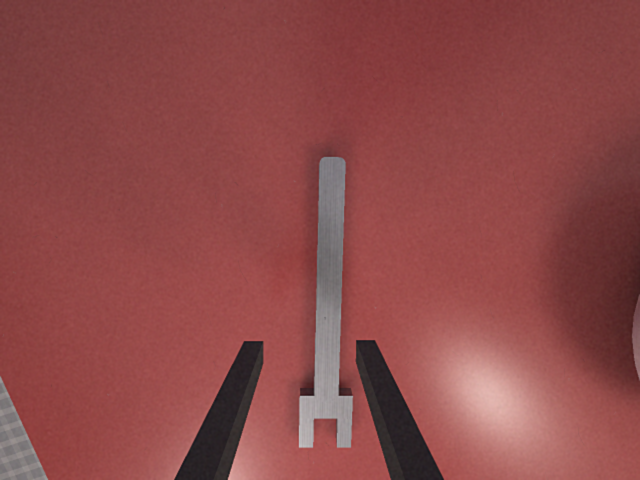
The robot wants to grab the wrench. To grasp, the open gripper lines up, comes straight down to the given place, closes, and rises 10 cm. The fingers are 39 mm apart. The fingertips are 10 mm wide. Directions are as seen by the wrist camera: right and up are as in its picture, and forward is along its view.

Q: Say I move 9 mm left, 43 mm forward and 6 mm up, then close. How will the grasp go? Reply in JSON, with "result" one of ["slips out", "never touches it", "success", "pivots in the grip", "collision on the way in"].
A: {"result": "collision on the way in"}

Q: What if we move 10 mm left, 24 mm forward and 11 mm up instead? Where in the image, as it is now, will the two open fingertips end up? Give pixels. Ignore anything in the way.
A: (251, 311) and (329, 311)

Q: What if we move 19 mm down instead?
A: (263, 396) and (355, 395)

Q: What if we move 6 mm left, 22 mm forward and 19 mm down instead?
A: (260, 374) and (338, 373)

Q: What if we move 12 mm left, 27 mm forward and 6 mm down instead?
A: (249, 343) and (325, 342)

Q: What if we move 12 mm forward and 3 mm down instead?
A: (268, 347) and (352, 347)

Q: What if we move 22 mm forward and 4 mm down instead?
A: (271, 342) and (350, 341)
